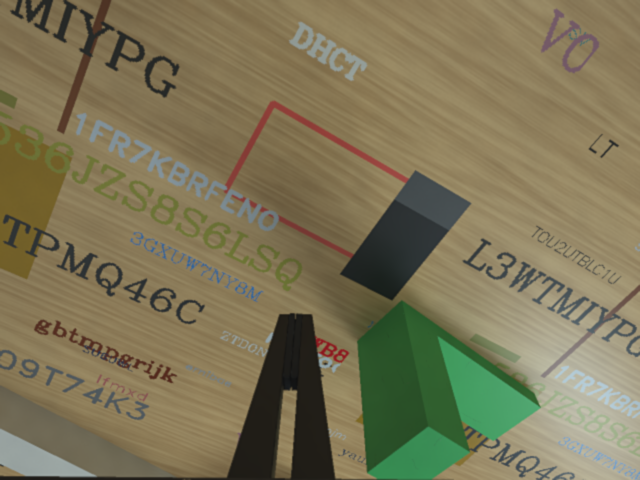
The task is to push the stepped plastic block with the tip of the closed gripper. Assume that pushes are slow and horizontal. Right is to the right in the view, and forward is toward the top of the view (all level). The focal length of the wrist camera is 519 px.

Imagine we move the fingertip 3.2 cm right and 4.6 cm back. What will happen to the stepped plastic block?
It slides, and turns counterclockwise by about 10° (seen from above).
